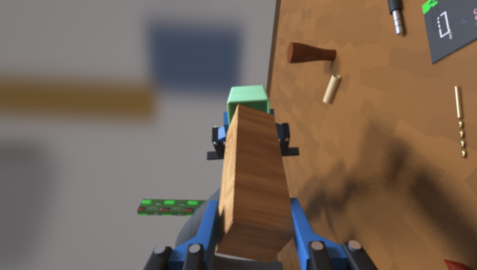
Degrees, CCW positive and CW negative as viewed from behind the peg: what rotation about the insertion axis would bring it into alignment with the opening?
22.8°

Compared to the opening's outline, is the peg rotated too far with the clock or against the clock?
with

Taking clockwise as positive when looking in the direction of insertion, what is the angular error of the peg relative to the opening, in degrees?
22.8°

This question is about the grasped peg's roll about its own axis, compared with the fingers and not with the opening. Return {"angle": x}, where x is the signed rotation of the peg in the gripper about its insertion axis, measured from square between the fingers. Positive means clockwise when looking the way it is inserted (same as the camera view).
{"angle": 22.6}

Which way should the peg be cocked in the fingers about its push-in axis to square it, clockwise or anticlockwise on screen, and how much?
anticlockwise, 22.6°

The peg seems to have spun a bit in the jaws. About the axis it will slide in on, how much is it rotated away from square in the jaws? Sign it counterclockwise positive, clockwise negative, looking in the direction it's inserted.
-22.6°

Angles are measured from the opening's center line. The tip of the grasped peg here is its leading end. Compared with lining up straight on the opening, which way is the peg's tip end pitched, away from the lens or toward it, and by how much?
Toward the lens, 13.6°
